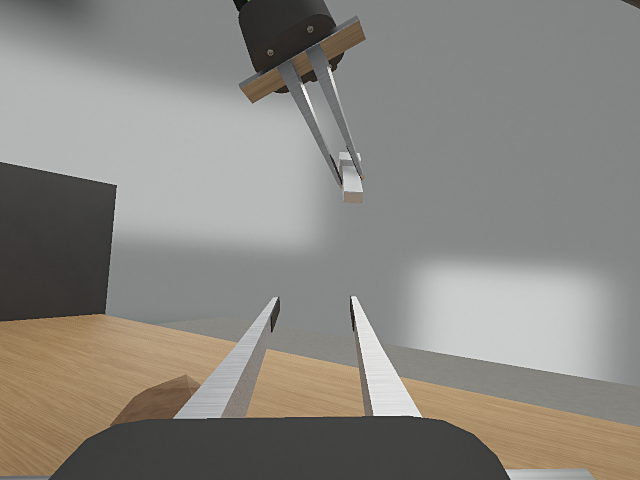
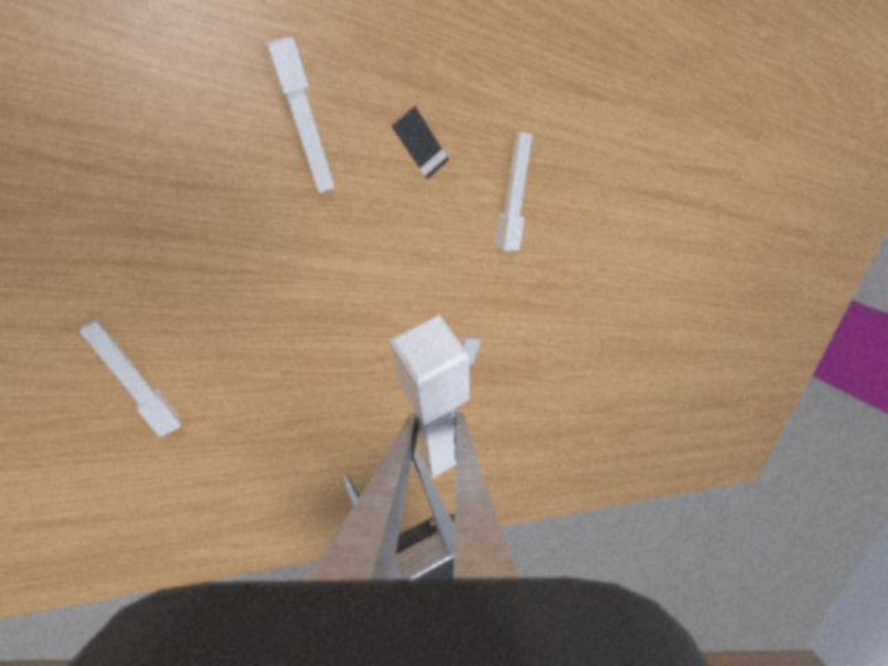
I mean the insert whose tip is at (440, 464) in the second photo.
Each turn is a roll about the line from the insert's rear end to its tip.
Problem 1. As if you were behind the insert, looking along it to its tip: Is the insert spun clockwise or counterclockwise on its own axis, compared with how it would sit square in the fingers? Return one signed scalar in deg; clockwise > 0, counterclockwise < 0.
-31
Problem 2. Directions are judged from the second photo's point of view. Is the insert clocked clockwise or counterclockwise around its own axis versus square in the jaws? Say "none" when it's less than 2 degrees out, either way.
Counterclockwise
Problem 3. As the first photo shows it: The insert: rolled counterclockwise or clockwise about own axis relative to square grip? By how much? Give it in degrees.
Clockwise, 31 degrees
